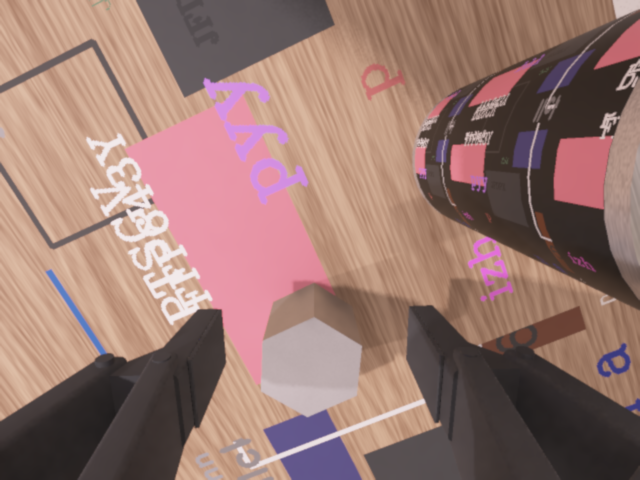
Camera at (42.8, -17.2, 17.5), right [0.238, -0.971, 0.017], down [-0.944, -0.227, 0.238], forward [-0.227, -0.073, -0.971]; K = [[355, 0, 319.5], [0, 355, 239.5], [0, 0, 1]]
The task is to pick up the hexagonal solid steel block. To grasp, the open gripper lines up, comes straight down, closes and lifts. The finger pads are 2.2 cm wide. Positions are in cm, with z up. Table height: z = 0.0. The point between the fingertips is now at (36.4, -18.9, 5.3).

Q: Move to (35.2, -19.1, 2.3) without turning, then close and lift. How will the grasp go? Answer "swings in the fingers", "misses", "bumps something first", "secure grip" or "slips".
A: secure grip
